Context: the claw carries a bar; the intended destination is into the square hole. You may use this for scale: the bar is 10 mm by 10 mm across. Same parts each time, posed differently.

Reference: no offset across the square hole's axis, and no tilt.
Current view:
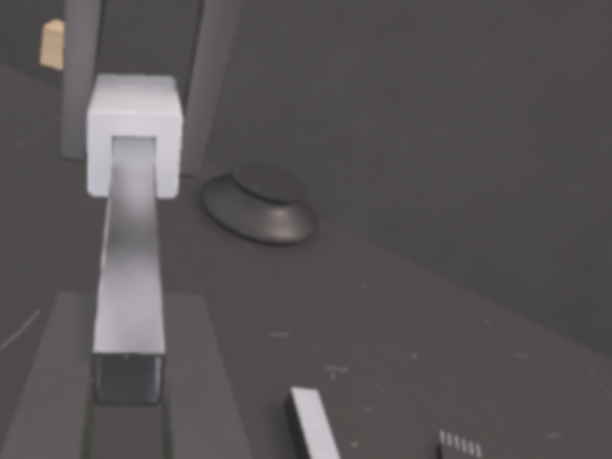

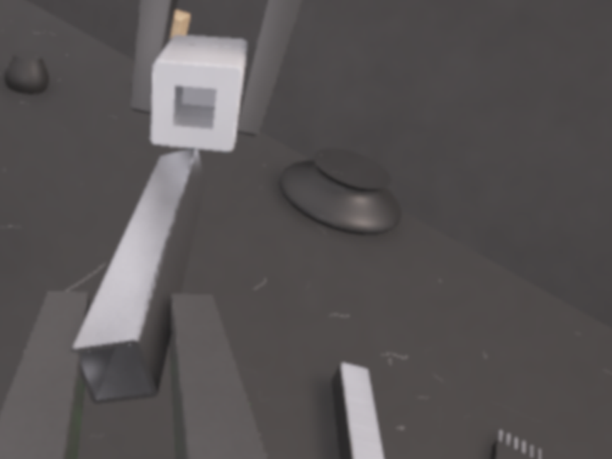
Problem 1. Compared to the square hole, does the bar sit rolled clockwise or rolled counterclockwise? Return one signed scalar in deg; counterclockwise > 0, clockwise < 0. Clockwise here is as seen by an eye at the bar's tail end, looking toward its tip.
20
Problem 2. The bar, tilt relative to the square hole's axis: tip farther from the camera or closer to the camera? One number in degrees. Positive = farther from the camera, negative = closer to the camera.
3
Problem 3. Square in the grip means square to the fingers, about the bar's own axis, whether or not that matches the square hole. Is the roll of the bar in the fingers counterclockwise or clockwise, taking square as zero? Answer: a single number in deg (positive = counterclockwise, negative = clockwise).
19
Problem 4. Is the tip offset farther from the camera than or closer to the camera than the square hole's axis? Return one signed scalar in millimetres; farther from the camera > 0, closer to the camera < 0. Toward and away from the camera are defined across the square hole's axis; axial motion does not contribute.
10.7
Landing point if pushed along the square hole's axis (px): (190, 146)

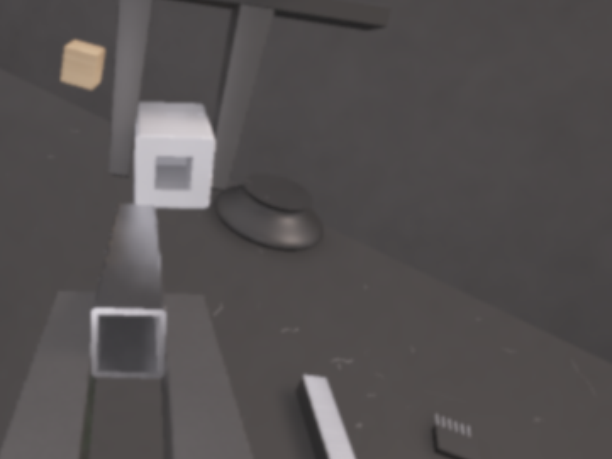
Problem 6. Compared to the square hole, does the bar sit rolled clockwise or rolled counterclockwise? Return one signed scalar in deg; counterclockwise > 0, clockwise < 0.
0
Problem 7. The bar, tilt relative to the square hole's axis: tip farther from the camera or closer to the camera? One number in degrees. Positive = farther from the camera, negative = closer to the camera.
16
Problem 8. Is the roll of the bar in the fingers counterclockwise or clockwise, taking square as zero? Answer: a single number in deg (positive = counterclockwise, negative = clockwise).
0
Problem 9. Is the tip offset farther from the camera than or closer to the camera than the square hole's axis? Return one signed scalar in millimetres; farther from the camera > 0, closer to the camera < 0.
2.5
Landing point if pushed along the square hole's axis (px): (136, 183)

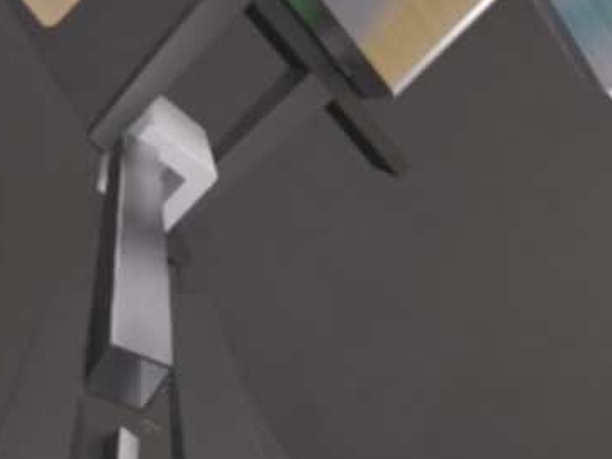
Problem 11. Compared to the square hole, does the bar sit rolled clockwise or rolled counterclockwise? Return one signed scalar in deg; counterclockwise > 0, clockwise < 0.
12
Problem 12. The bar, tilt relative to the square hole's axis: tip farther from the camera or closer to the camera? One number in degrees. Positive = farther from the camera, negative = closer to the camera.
0
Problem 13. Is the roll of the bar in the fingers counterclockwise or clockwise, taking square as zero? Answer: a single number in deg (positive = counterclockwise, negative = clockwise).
-25
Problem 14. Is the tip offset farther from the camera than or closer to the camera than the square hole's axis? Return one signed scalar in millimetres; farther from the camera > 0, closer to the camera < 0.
-8.6
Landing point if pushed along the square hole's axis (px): (133, 152)

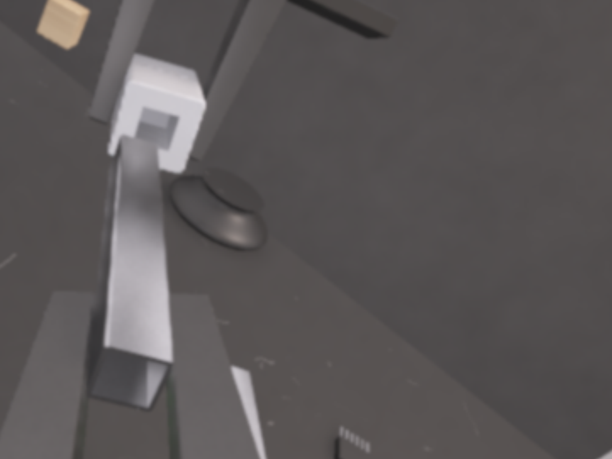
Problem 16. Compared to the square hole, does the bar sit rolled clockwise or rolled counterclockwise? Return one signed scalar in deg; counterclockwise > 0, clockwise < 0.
-3
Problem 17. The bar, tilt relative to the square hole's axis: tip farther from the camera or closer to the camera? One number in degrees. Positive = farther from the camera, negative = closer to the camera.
0
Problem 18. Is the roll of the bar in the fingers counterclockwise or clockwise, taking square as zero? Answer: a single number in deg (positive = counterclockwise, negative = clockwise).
-17
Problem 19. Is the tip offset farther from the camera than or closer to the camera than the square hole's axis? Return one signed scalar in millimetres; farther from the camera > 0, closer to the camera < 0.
-1.9
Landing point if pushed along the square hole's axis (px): (134, 123)

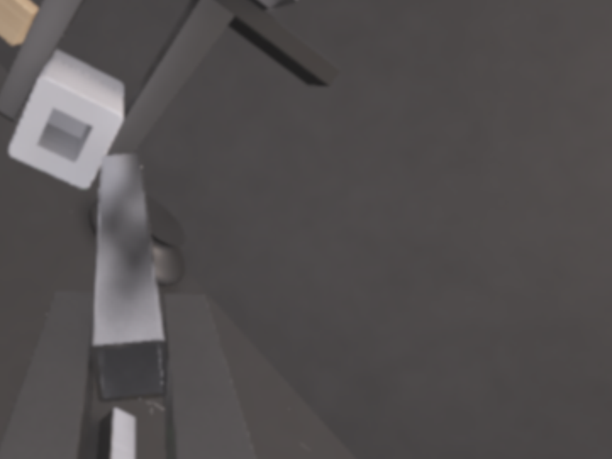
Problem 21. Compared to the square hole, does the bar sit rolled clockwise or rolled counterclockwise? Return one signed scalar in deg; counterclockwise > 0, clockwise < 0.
32
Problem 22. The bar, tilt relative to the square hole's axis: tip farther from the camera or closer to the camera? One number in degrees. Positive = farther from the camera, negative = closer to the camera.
2
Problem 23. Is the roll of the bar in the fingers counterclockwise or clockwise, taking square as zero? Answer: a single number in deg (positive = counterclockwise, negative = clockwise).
6
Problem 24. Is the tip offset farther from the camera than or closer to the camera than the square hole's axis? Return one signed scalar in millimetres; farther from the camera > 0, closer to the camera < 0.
5.5
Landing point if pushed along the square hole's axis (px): (122, 165)
